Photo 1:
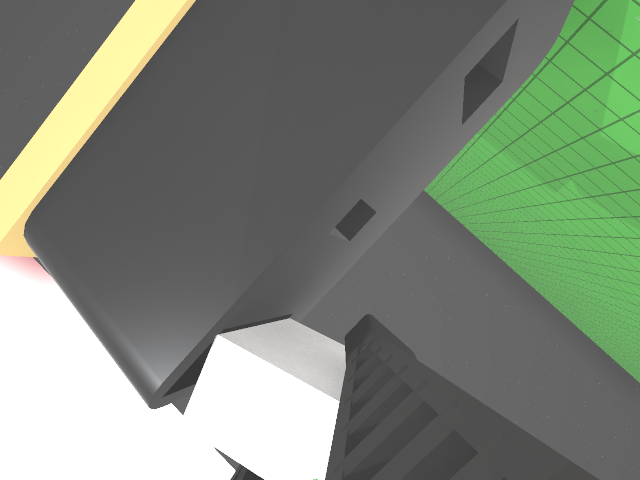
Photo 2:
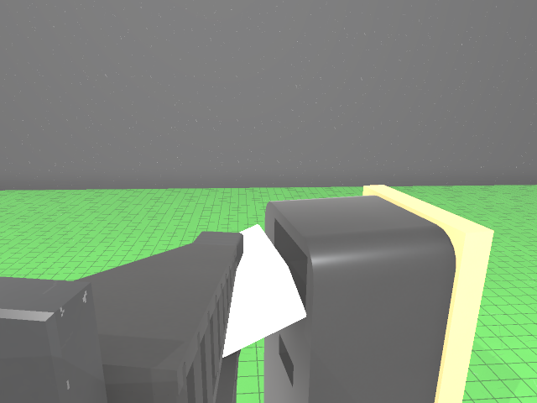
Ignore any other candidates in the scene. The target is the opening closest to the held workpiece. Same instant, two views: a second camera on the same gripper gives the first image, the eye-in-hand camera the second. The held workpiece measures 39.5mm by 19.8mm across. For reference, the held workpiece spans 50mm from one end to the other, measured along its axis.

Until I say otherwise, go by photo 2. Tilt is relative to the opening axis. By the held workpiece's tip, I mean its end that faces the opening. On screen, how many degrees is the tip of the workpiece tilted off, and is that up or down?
18.9°, up
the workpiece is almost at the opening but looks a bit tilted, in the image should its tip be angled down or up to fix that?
its tip should be angled down.
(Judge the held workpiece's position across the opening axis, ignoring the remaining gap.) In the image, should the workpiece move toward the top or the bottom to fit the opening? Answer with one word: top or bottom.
top
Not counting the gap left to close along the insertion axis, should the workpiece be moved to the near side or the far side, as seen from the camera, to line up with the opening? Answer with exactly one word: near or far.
far
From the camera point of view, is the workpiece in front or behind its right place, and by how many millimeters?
In front, 2.1 mm
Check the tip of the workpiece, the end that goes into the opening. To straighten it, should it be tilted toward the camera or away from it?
Away from it
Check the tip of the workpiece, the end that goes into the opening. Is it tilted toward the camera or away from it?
Toward the camera
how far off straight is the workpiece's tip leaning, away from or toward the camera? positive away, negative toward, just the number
-8.9°
